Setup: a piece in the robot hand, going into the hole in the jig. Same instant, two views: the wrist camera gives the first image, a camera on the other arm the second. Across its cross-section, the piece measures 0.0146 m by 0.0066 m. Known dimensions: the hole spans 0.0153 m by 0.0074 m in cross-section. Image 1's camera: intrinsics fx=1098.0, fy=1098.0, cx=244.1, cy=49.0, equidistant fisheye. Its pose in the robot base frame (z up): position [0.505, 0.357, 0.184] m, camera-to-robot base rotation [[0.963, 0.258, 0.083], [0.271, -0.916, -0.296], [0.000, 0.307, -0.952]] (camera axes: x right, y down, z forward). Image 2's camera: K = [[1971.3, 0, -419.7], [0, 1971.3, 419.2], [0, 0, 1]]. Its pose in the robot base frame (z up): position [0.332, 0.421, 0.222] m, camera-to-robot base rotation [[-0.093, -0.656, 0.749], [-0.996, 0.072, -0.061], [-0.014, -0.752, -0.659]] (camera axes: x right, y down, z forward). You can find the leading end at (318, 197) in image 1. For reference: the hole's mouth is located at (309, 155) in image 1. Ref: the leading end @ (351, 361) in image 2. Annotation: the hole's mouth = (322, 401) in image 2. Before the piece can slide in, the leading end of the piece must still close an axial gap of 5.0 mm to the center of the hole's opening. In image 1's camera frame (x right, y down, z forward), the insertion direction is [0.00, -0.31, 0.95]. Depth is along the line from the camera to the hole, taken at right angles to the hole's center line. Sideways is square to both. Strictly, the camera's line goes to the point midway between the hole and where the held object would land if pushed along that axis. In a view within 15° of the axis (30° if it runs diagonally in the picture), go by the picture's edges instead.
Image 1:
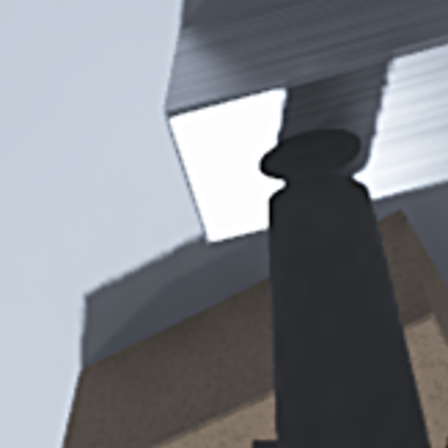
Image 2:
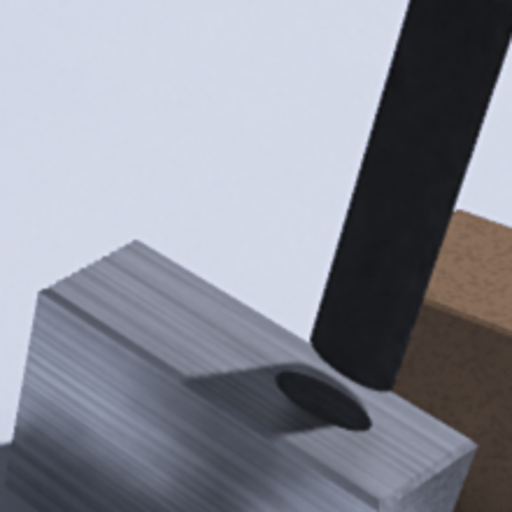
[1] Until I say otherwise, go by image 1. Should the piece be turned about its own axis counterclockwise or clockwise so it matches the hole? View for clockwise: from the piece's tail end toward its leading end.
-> counterclockwise
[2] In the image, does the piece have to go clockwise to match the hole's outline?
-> No.
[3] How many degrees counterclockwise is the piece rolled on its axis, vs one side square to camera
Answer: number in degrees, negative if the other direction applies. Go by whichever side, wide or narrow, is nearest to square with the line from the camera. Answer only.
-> -1
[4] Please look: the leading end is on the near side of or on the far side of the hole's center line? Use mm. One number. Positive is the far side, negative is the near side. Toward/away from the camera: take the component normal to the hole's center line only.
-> 4
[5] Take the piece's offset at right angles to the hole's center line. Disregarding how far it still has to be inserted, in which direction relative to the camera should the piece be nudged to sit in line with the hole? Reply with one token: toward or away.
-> toward
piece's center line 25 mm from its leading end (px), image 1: (331, 287)
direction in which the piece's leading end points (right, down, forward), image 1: [0.00, -0.31, 0.95]
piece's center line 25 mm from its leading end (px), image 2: (397, 214)
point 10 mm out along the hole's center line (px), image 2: (339, 345)
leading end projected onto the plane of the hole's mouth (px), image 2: (342, 389)
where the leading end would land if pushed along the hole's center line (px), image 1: (316, 182)
